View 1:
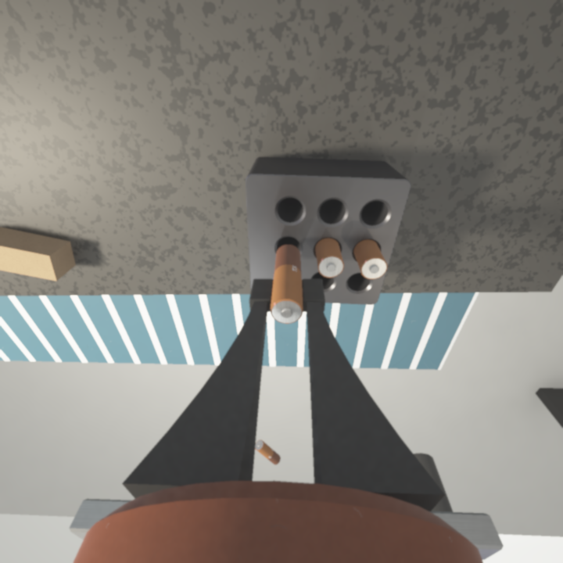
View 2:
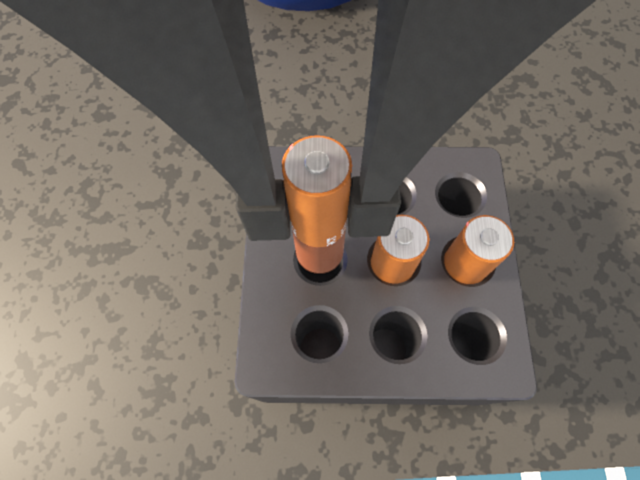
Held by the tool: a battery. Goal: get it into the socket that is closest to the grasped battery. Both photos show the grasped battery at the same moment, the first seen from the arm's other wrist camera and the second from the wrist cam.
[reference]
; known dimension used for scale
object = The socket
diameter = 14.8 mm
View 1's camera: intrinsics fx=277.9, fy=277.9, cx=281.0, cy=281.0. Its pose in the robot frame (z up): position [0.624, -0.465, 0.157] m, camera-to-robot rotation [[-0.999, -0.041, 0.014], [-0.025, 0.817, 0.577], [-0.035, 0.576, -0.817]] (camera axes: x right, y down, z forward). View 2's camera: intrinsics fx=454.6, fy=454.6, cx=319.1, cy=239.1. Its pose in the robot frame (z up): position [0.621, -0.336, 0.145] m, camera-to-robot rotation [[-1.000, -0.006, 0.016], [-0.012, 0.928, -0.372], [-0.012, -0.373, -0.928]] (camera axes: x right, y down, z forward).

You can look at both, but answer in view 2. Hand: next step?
It's lined up and straight, so slide it straight in.

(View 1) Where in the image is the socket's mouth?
(288, 248)

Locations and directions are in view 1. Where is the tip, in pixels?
(288, 255)

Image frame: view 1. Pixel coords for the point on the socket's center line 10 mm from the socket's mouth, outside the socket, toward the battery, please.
(288, 256)

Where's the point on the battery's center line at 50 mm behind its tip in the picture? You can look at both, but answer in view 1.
(286, 312)

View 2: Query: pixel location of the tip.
(319, 250)

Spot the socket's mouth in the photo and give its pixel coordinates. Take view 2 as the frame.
(320, 259)

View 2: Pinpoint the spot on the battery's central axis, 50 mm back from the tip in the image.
(316, 164)

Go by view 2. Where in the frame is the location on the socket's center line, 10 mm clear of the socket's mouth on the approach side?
(319, 248)

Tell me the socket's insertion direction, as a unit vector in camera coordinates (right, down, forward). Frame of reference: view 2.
[0.01, 0.37, 0.93]

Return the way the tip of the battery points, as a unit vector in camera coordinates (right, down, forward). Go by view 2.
[0.01, 0.37, 0.93]

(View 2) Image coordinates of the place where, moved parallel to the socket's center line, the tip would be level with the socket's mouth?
(320, 259)

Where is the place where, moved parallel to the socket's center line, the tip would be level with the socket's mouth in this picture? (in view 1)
(288, 248)
